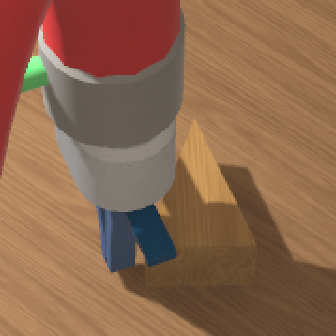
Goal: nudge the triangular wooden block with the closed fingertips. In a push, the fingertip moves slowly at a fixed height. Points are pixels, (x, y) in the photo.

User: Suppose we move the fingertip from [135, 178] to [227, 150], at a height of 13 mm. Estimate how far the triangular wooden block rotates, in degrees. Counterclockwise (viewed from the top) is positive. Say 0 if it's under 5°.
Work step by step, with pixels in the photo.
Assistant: In the photo, it goes mostly right.
The center of mass is at [197, 222]. Projected to the push's height, it's at [197, 230].
The push's line passes above the center of mass.
Pushing right, above the center of mass, turns it clockwise.
Answer: -26
